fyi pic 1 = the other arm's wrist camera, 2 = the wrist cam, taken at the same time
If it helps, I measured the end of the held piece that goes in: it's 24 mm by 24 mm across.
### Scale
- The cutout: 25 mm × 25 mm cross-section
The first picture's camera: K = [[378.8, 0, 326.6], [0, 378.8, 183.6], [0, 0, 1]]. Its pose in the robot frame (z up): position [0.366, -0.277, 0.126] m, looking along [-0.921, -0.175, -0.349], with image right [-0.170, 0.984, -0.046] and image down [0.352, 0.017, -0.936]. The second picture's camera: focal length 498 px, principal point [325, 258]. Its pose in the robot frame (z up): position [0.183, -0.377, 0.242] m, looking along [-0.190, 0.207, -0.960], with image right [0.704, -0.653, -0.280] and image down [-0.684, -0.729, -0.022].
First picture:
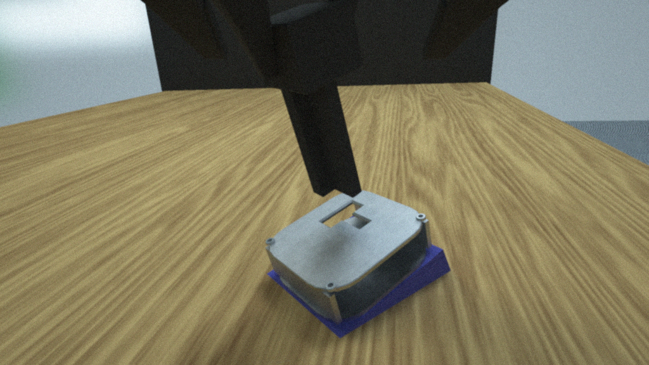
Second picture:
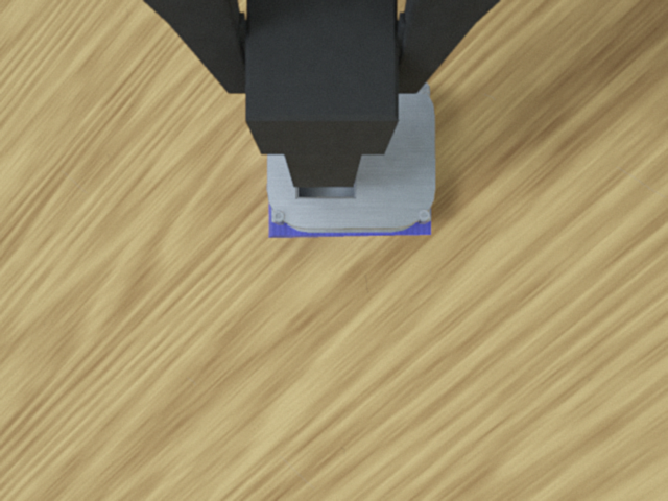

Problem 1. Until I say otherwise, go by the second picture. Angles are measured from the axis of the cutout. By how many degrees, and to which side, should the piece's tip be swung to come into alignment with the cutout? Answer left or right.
3 degrees, right

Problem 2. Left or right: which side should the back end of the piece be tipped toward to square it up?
Left

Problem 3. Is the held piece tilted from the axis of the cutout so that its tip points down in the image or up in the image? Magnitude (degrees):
down, 3 deg

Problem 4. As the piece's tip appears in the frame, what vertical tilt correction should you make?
Tip tilted up
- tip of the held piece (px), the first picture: [343, 189]
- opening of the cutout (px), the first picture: [350, 217]
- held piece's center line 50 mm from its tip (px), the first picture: [321, 106]
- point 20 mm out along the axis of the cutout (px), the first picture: [342, 187]
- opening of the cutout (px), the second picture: [325, 168]
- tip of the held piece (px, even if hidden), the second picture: [323, 159]
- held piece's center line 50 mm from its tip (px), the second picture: [322, 115]
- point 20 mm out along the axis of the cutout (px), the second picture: [323, 158]
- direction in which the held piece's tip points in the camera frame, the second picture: [0.00, 0.07, 1.00]
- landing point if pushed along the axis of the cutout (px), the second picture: [325, 168]
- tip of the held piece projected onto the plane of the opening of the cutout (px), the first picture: [350, 217]
